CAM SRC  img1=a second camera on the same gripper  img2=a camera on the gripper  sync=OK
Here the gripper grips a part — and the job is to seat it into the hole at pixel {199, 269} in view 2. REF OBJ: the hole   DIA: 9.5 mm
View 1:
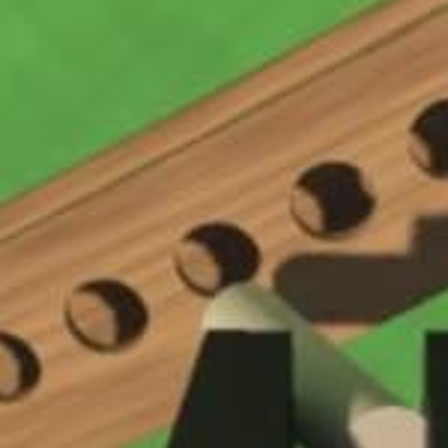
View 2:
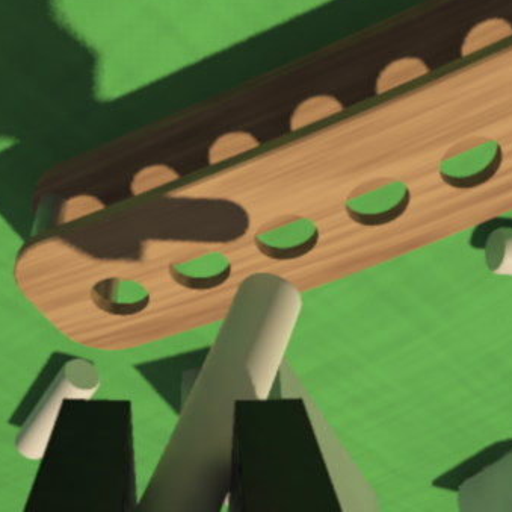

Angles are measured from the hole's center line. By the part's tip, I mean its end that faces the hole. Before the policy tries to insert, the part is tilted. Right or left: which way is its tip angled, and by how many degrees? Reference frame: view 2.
Right, 21 degrees
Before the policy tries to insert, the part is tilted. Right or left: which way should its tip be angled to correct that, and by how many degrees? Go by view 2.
Left, 21 degrees
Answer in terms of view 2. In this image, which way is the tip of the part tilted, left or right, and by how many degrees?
Right, 21 degrees
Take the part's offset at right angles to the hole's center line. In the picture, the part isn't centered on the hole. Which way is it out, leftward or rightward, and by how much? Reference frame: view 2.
Rightward, 10.2 mm
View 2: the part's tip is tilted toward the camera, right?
yes
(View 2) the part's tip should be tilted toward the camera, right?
no
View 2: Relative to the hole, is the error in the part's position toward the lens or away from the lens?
Toward the lens
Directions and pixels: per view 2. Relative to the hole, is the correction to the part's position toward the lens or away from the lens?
Away from the lens
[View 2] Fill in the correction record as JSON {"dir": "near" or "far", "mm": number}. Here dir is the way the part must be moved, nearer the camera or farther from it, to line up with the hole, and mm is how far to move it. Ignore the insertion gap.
{"dir": "far", "mm": 8.0}
